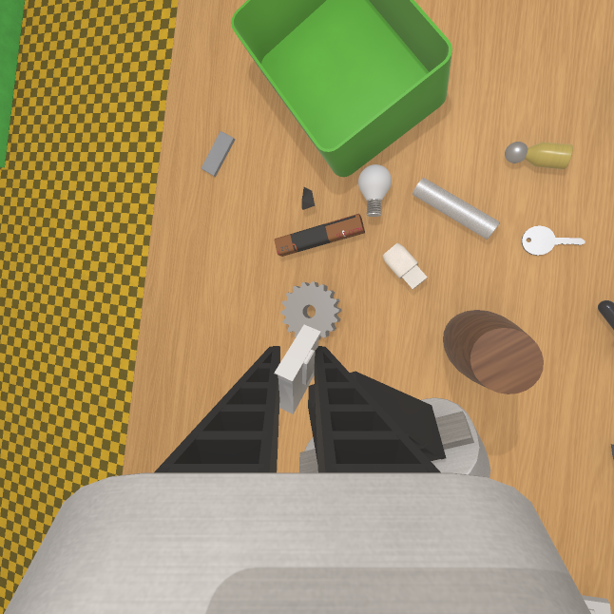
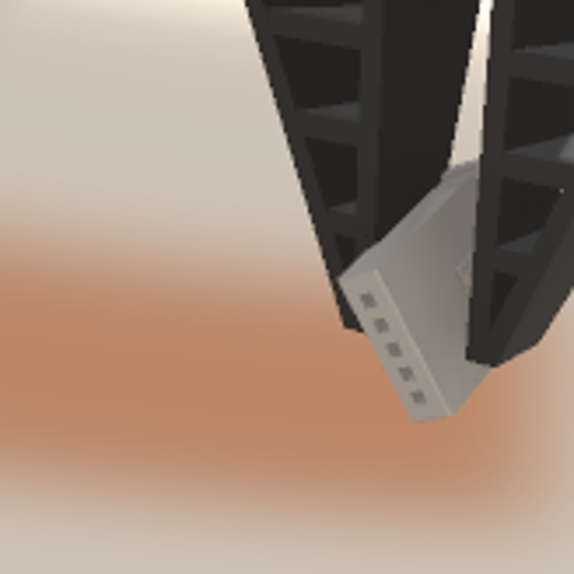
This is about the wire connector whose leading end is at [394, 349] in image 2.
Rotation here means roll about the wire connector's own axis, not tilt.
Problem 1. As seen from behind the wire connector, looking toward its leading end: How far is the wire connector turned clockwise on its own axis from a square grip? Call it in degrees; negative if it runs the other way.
27
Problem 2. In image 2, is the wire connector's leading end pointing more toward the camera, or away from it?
toward
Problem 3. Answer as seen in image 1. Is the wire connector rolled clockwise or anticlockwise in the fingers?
clockwise
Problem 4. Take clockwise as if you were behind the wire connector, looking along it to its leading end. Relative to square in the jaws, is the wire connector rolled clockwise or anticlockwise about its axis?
clockwise
